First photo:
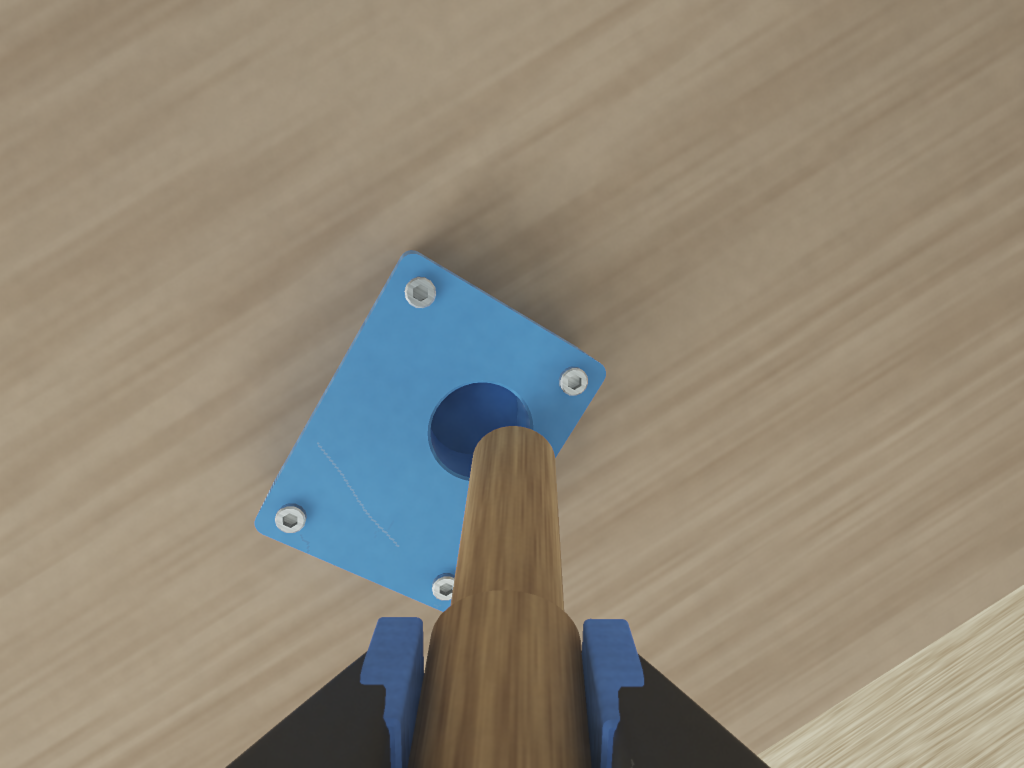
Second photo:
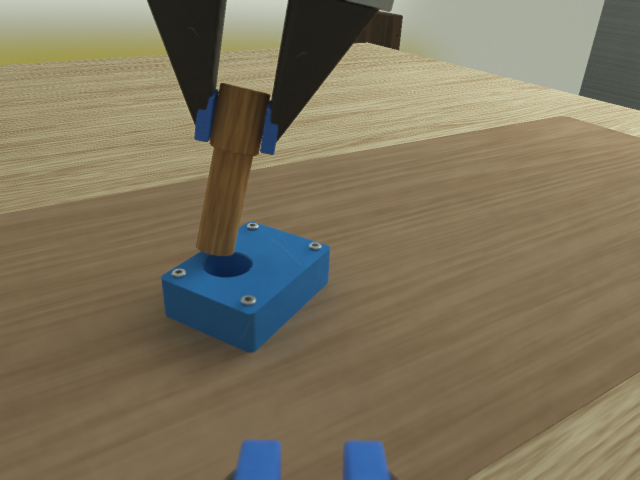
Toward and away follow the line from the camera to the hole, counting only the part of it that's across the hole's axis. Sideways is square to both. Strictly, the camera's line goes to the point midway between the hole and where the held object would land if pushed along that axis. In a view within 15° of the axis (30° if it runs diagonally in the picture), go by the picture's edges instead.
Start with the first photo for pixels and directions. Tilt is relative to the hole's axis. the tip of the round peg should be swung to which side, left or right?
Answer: left

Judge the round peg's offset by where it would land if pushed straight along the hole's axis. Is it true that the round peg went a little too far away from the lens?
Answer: Yes

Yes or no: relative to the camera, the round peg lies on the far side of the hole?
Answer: Yes

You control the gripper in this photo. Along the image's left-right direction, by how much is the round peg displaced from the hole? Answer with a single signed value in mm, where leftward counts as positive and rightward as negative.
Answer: -3.4 mm

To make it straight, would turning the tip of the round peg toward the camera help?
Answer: No
